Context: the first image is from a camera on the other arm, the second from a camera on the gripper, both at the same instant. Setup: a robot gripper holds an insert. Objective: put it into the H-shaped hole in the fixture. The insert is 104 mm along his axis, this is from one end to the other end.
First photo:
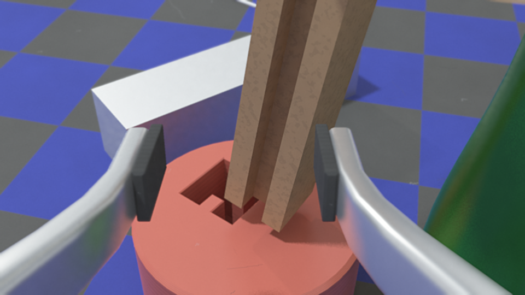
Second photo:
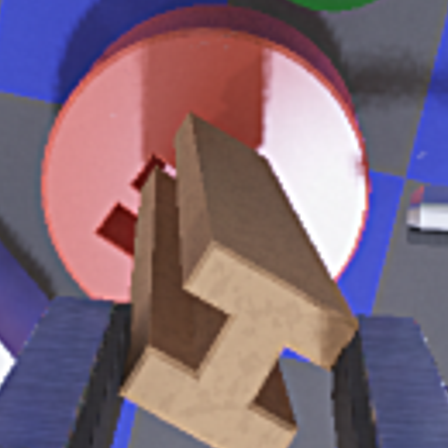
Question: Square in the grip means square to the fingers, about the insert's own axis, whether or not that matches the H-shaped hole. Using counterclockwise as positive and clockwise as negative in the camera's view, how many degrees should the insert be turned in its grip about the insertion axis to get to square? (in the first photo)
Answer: +28°
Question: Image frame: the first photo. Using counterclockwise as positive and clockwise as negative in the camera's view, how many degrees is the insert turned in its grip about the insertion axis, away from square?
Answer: -28°
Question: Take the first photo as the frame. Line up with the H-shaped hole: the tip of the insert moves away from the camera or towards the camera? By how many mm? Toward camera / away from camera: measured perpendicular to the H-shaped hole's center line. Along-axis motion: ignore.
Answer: Away, 9.9 mm
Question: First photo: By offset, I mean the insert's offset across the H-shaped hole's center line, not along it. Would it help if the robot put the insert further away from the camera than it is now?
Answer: Yes
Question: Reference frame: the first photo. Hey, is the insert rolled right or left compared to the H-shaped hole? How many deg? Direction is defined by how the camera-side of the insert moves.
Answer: Right, 4 degrees
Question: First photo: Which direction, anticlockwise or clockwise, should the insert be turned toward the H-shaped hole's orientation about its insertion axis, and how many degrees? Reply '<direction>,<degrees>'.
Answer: clockwise,4
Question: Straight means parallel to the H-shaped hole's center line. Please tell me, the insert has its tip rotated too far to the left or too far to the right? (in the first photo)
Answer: Too far to the left.
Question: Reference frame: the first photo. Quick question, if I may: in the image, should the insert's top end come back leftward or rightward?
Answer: It should come back 8° leftward.
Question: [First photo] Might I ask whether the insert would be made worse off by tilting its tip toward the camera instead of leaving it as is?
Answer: No
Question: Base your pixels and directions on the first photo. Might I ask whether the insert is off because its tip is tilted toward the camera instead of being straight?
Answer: No
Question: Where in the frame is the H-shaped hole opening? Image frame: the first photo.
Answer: [227, 188]
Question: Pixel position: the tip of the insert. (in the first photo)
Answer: [268, 196]
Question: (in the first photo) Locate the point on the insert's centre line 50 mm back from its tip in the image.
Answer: [301, 69]
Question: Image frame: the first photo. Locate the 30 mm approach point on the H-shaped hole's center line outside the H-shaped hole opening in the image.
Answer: [225, 115]
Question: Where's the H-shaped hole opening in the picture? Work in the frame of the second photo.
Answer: [164, 222]
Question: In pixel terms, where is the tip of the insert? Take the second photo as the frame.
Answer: [204, 174]
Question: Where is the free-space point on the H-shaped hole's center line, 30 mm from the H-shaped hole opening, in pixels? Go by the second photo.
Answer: [148, 282]
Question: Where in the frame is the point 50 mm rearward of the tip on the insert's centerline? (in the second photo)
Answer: [216, 235]
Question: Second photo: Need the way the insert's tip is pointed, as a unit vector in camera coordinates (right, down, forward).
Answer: [-0.14, 0.00, 0.99]
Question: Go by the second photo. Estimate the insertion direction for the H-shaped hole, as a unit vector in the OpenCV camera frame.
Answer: [-0.03, -0.14, 0.99]
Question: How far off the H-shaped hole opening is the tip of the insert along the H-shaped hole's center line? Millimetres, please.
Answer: 6.3 mm
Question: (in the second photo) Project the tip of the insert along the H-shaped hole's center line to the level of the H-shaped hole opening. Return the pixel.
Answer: [206, 164]
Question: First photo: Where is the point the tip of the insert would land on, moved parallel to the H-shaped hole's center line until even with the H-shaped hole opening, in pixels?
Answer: [268, 210]
